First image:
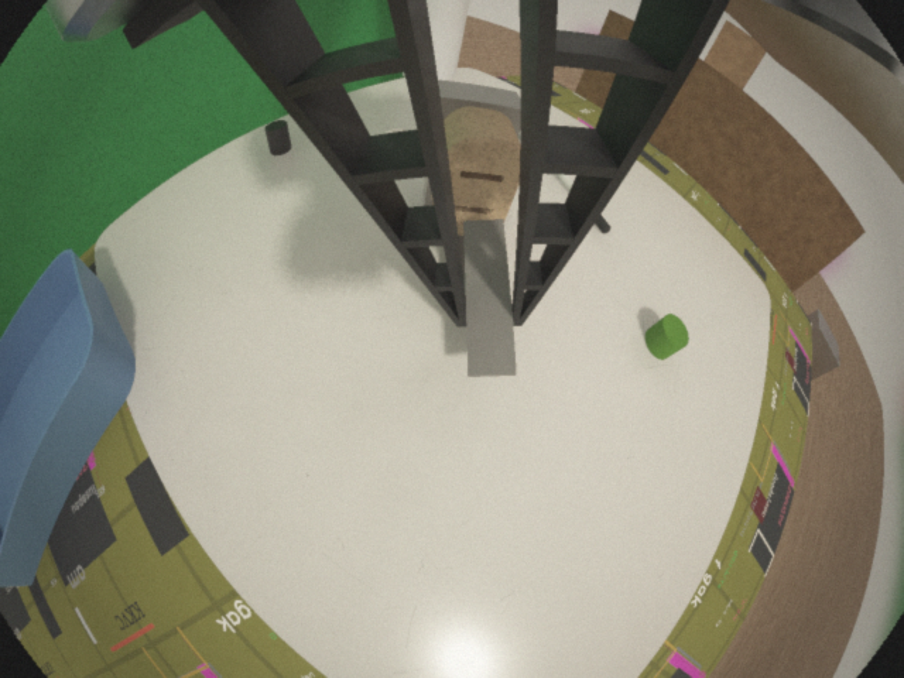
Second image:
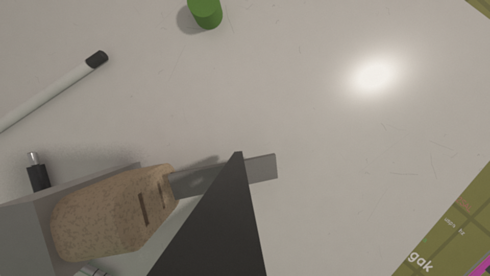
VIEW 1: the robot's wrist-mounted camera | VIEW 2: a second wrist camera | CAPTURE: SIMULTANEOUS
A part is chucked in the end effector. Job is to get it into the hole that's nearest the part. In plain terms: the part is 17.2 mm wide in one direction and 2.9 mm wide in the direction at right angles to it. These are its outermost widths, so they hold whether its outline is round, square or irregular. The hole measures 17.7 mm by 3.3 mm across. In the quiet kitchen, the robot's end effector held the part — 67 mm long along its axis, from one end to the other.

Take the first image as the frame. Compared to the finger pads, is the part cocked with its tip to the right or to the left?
left

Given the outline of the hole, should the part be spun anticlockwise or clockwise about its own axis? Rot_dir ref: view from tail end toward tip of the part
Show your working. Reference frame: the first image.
Across its tip, its midline runs from (463, 222) to (503, 220)
Matched to the hole, that would run from (463, 219) to (502, 223)
So it's rolled about 15° anticlockwise
Final answer: clockwise

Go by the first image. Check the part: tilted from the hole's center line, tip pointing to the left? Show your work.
Tip at (483, 221)
50 mm back along its center line: (490, 330)
If it were straight, that would be at (498, 322)
The difference has a component of 9.1 px to the left
At about 2.76 px/mm, that's 9.1 / 2.76 = 3.3 mm
Its tail end leans asin(3.3 / 50) = 4° that way, so its tip points to the right
Final answer: no

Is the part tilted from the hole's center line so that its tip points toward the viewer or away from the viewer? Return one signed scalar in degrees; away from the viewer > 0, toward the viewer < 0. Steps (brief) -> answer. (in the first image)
If it were straight, the part would be seen about 45° from end-on
It's seen about 53° from end-on
Its tail end leans 53 - 45 = 8° away from the viewer, so its tip points toward the viewer
Final answer: -8

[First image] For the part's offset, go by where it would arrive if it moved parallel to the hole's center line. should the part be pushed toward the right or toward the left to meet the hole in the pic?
toward the left
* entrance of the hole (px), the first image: (472, 210)
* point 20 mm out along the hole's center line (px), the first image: (477, 242)
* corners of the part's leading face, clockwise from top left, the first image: (463, 220), (503, 218), (503, 222), (463, 224)
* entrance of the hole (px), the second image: (161, 194)
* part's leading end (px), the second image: (171, 187)
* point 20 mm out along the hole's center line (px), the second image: (192, 188)
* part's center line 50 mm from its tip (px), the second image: (250, 171)
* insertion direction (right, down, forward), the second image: [-0.98, 0.20, 0.05]
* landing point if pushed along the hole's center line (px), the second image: (159, 189)
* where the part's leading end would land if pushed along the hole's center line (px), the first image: (481, 209)
